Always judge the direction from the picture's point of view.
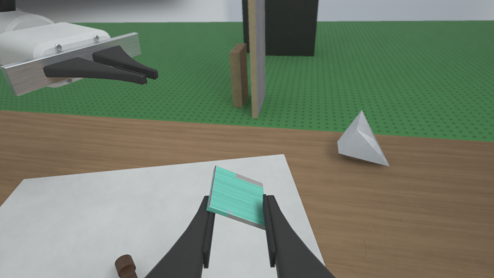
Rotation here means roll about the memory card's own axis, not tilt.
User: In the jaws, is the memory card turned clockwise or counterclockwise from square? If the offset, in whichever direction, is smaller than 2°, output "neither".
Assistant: Clockwise
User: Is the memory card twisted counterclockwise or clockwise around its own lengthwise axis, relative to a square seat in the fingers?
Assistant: Clockwise
